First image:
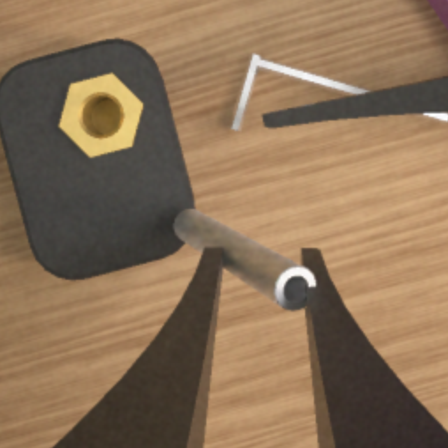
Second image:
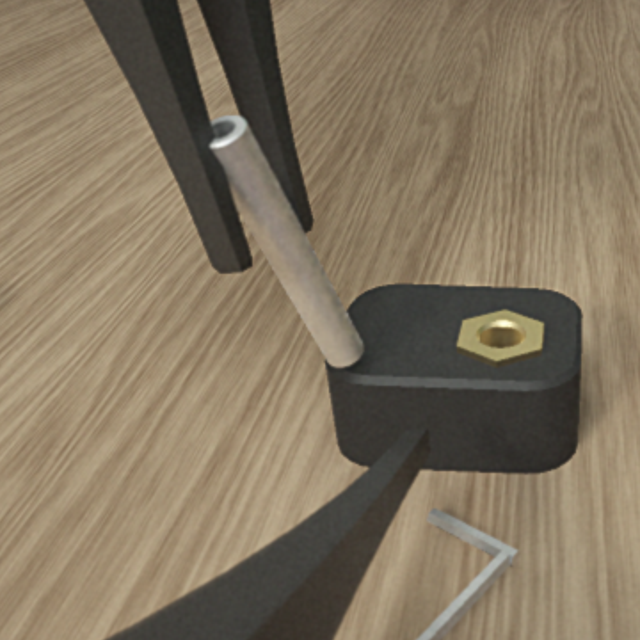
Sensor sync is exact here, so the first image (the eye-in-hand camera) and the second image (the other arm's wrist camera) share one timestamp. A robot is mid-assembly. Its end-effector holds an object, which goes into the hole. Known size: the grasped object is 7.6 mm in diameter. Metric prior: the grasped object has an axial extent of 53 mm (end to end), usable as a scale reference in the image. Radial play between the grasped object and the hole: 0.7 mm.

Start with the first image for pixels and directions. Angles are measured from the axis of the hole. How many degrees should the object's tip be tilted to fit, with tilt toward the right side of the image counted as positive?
19°
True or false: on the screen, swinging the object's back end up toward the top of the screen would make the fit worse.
False
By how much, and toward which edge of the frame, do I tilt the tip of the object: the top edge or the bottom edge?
5° toward the bottom edge
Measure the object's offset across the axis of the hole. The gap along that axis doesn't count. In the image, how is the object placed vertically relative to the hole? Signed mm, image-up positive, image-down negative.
-25 mm
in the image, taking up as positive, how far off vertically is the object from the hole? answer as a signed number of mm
-25 mm
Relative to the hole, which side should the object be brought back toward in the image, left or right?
Left
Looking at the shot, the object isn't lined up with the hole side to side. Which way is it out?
Right
